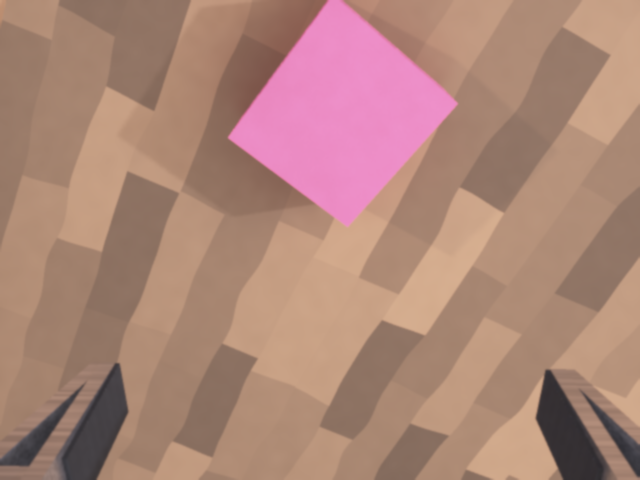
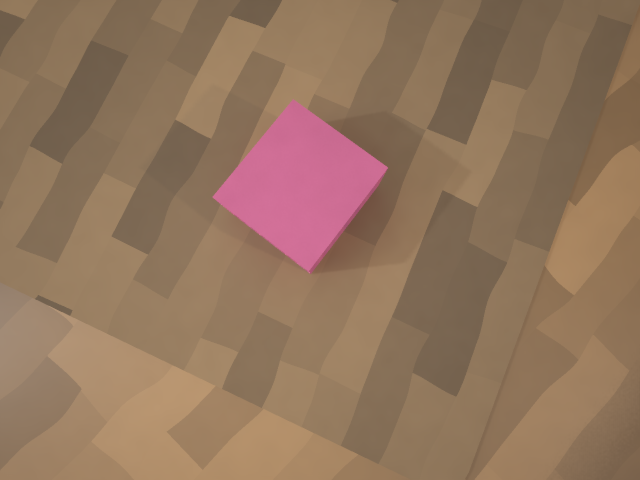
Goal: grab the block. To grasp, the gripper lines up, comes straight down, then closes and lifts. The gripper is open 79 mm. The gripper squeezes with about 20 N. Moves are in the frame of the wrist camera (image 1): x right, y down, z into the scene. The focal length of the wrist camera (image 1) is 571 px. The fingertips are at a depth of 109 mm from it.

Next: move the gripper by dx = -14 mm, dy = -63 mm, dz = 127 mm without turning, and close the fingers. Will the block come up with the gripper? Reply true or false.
false

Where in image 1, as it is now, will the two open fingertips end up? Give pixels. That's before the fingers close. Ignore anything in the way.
[195, 155] and [386, 157]

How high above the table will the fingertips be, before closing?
14 mm
